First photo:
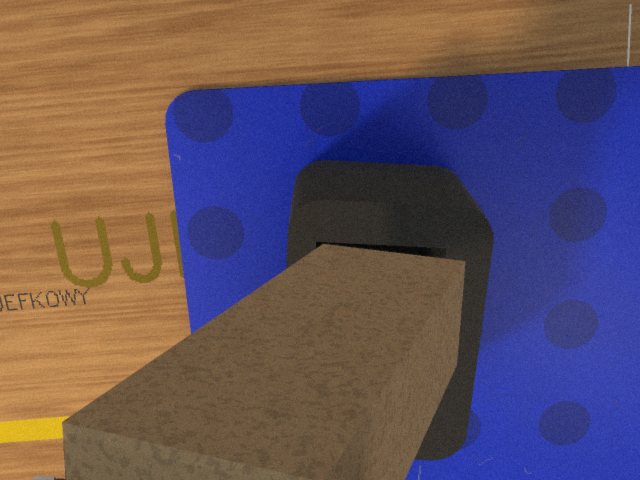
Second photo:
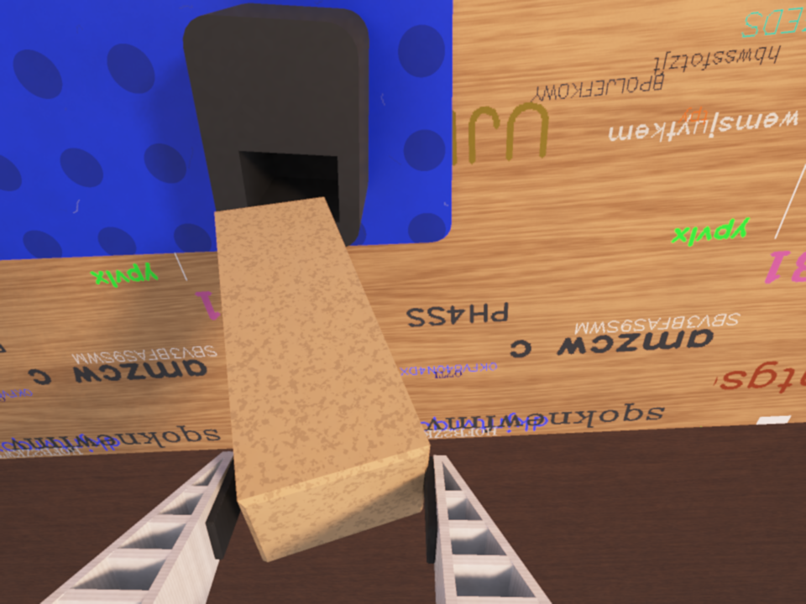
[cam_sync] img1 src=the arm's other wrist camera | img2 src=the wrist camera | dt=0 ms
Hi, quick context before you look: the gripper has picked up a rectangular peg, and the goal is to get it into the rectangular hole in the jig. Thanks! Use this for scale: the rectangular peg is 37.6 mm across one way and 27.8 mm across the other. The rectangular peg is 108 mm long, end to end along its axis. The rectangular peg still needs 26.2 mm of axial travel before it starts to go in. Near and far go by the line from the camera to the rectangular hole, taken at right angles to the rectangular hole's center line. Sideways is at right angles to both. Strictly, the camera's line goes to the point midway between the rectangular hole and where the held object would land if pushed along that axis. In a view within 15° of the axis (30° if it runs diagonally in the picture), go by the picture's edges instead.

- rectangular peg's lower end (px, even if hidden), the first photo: (390, 302)
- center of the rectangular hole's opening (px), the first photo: (377, 289)
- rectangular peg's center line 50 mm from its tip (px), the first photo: (327, 376)
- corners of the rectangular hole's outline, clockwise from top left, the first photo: (316, 241), (446, 248), (436, 335), (311, 329)
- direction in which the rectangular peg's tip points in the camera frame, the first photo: [0.34, -0.22, 0.91]
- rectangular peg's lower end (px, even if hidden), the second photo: (276, 236)
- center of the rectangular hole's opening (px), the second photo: (291, 188)
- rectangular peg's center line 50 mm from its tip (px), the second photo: (298, 326)
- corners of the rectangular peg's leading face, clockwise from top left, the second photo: (218, 212), (320, 198), (326, 256), (233, 272)
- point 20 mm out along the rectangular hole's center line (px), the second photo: (280, 209)
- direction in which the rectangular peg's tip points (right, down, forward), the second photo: [-0.32, -0.63, 0.71]
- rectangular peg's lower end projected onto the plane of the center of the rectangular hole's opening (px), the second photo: (291, 205)
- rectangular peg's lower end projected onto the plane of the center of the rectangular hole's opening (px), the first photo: (382, 265)
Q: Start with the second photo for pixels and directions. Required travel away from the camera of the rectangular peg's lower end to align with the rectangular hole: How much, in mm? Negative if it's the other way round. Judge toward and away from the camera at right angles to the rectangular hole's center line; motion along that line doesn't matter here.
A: -7
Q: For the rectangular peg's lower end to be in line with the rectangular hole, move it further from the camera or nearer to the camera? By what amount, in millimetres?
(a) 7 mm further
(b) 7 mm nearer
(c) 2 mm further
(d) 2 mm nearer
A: b
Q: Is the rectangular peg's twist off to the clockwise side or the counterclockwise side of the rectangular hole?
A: counterclockwise
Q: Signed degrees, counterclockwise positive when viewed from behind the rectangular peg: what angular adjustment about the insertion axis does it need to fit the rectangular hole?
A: -2.1
